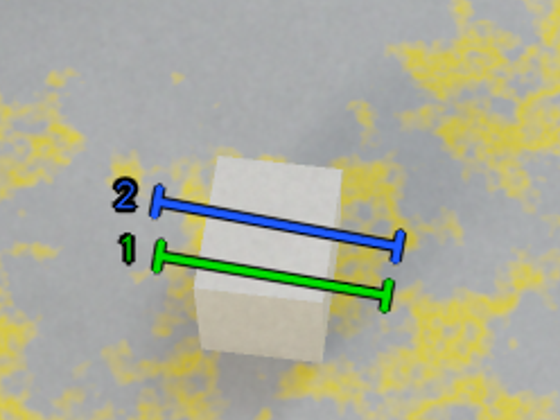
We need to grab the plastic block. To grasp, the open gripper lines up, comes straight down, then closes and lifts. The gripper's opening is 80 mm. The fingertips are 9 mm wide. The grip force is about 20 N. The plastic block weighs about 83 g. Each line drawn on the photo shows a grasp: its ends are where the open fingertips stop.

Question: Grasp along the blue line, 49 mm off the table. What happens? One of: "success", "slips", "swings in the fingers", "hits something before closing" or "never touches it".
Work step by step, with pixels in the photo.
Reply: Open fingertips: (157, 201) and (398, 246)
Way in: clear.
Between the pads: nothing. They close 6 mm short of it.
Answer: never touches it
